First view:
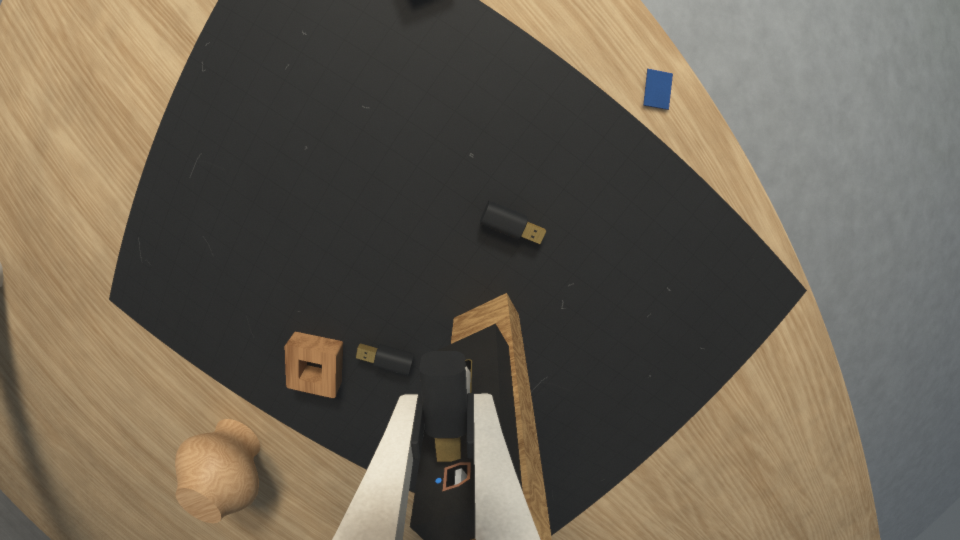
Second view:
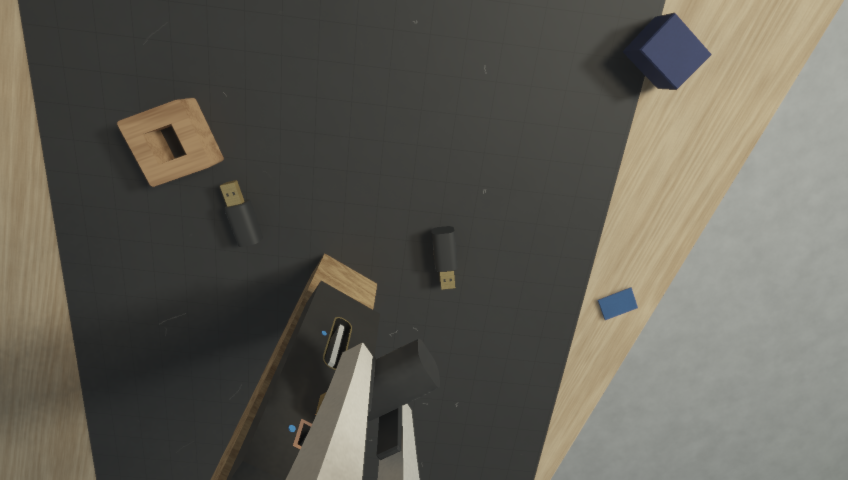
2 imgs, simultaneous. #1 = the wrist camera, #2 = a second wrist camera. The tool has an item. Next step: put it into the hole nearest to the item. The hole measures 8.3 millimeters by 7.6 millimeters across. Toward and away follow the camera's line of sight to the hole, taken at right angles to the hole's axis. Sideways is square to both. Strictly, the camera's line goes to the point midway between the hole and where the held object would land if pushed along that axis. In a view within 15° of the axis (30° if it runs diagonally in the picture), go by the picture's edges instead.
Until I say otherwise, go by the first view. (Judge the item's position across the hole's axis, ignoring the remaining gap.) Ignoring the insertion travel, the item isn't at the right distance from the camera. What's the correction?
Bring it closer to the camera.
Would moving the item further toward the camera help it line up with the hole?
Yes
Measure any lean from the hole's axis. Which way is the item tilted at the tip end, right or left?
Left
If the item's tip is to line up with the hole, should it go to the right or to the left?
Left
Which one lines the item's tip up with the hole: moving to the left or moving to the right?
Left
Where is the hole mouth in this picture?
[456, 474]
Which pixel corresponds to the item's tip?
[449, 453]
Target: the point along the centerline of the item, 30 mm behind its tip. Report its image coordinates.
[443, 377]
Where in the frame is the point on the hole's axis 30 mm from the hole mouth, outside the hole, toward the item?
[404, 410]
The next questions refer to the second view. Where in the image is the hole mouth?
[312, 439]
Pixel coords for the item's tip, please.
[324, 413]
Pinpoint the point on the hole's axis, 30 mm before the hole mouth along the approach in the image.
[367, 364]
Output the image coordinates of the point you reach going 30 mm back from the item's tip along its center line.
[413, 369]
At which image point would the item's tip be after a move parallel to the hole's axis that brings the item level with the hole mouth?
[315, 425]
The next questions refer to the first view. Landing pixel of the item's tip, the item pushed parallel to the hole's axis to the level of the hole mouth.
[457, 463]
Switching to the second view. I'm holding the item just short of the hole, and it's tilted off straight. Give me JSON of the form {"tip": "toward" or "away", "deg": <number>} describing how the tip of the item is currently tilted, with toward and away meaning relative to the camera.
{"tip": "toward", "deg": 8}
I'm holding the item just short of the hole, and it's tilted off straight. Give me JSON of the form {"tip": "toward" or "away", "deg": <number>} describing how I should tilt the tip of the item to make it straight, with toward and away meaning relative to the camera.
{"tip": "away", "deg": 8}
